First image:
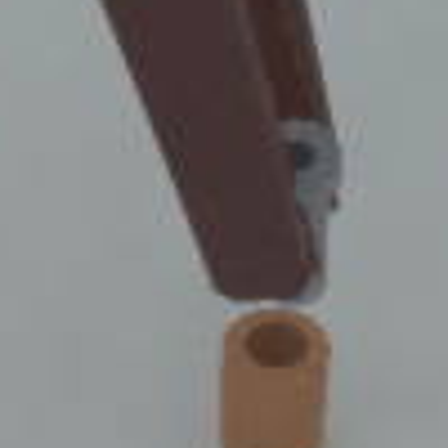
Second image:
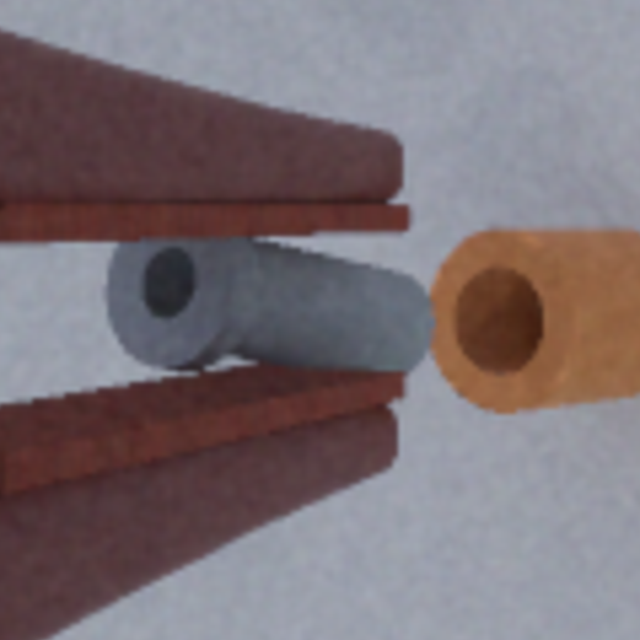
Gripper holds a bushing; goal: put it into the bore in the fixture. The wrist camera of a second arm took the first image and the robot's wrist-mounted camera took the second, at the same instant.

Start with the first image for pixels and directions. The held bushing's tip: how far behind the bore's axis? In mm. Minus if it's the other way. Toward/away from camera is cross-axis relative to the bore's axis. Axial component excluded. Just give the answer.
-0.2
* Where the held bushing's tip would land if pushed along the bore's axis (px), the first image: x=289, y=346
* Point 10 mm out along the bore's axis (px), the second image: x=403, y=327
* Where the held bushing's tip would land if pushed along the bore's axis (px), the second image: x=478, y=320
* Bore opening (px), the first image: x=276, y=344
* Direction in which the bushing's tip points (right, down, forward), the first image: [0.02, 0.47, 0.88]
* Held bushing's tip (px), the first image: x=293, y=281
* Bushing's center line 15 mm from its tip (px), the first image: x=295, y=186
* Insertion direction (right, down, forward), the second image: [0.58, -0.02, 0.81]

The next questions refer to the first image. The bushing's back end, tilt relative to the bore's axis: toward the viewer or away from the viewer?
Toward
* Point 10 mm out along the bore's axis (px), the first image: x=279, y=275
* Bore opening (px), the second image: x=498, y=320

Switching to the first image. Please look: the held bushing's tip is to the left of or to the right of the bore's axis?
Right

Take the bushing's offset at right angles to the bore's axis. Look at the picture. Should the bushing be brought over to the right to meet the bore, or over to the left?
left
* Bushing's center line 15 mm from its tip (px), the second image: x=224, y=293
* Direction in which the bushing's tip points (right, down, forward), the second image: [0.57, 0.14, 0.81]
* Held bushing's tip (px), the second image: x=388, y=326
